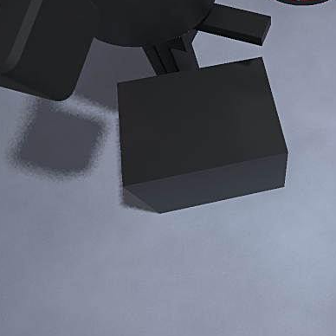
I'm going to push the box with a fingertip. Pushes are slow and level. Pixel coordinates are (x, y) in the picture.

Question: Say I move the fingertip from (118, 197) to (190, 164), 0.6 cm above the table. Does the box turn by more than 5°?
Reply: No

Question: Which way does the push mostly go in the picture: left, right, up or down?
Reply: right
